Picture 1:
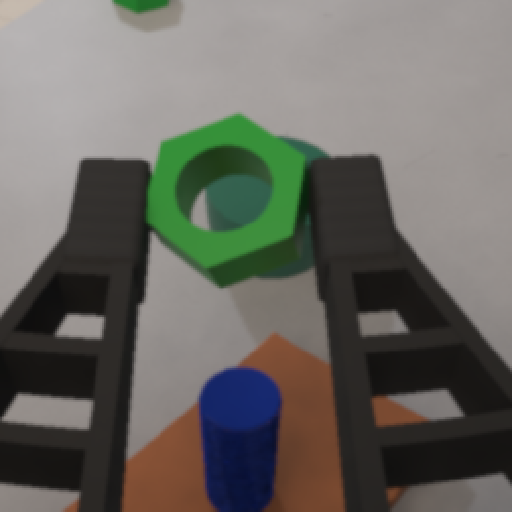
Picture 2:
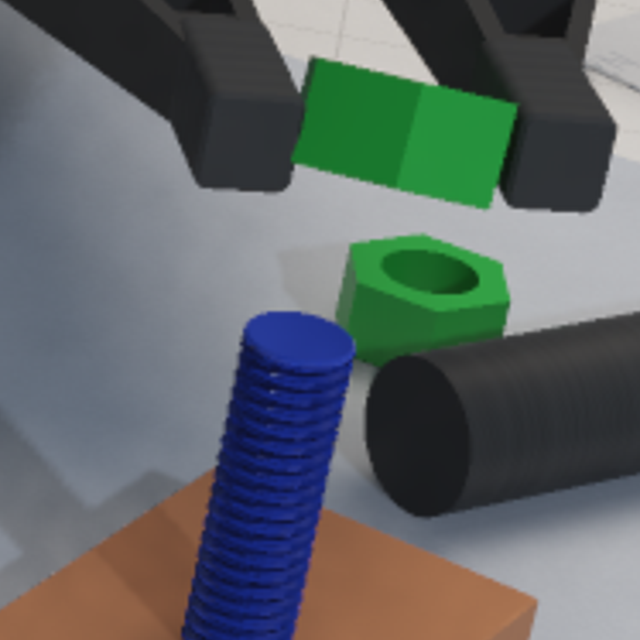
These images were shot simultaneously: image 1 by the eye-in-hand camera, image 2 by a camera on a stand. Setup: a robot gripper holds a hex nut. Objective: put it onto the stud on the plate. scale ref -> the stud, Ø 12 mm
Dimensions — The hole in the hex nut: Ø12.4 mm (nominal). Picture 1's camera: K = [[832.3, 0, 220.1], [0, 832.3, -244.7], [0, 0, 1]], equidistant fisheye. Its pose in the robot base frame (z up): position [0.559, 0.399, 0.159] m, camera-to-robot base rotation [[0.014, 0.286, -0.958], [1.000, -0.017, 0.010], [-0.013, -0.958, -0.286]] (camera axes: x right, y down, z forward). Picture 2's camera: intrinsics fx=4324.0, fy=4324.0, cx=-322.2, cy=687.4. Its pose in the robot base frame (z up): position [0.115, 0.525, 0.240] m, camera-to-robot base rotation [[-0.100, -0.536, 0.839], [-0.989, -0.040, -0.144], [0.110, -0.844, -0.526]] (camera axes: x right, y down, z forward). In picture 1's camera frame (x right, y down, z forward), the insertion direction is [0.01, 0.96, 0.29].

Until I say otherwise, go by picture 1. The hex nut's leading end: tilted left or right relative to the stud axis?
Right
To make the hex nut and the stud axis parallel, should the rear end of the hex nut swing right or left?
Right
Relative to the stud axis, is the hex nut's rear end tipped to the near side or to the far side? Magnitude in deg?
Near side, 21 deg
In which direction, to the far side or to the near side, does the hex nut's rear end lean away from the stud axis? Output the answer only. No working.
Near side
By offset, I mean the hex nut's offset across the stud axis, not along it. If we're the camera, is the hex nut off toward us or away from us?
away from us
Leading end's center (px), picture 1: [236, 215]
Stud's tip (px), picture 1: [240, 397]
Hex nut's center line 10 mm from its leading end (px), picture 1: [223, 188]
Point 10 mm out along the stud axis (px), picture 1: [240, 363]
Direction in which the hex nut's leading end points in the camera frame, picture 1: [0.17, 0.78, 0.60]
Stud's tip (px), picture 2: [300, 335]
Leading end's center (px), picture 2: [384, 184]
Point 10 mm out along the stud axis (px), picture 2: [318, 247]
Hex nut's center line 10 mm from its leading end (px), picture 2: [412, 81]
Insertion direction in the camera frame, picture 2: [-0.11, 0.84, 0.53]
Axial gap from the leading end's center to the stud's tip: 24.6 mm
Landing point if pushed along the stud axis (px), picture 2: [335, 410]
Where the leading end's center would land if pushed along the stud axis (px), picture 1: [236, 314]
